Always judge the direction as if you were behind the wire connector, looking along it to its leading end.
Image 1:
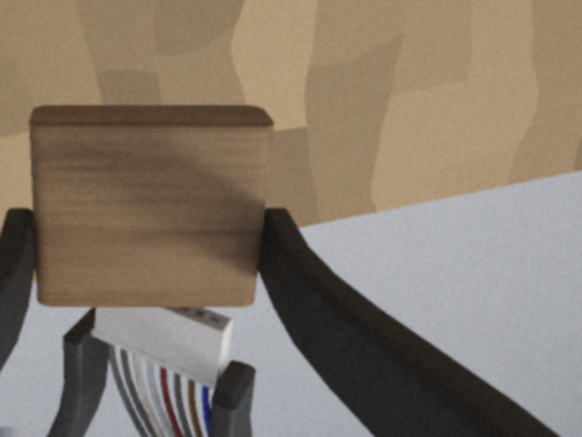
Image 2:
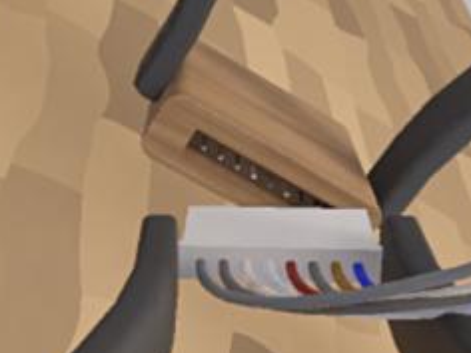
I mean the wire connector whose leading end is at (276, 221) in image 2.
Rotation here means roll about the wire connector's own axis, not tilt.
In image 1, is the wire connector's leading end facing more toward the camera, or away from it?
toward
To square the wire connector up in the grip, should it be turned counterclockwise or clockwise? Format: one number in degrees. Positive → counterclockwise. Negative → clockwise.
0
